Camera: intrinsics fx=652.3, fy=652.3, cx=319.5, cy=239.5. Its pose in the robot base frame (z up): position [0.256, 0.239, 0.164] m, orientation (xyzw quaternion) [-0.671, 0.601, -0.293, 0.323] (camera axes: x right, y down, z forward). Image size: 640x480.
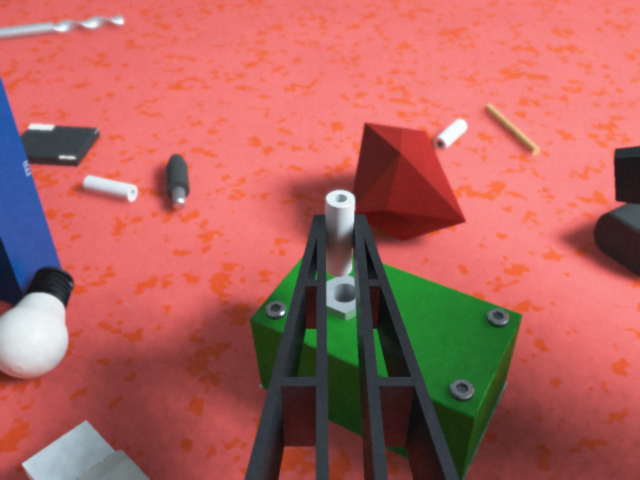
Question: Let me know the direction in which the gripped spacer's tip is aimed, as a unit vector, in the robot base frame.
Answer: [0.02, 0.00, -1.00]
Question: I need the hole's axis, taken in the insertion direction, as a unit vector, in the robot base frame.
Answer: [0.09, -0.04, -1.00]
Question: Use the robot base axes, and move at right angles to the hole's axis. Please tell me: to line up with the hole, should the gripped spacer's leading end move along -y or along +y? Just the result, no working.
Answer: -y
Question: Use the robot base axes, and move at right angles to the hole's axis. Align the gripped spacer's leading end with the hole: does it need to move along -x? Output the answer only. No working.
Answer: No
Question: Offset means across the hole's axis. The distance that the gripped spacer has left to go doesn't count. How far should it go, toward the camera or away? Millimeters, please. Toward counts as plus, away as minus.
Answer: -2.9 mm
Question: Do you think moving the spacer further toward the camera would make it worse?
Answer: Yes
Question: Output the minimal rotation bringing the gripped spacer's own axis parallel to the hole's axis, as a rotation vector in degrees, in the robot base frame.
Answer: [-2, -4, 0]
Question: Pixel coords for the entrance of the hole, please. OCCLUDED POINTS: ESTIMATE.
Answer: [344, 292]
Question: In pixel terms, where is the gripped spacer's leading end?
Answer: [338, 267]
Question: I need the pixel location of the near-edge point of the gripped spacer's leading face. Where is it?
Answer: [338, 276]
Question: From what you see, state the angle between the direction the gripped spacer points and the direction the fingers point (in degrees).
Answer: 90°
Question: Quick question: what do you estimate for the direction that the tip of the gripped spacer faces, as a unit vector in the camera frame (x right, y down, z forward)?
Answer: [0.00, 0.77, 0.64]
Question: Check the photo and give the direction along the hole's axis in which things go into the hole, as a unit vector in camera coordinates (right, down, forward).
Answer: [0.04, 0.73, 0.68]
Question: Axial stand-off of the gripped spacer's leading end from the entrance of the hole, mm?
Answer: 13.2 mm
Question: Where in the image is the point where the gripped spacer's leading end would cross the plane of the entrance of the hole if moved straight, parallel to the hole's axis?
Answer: [339, 300]
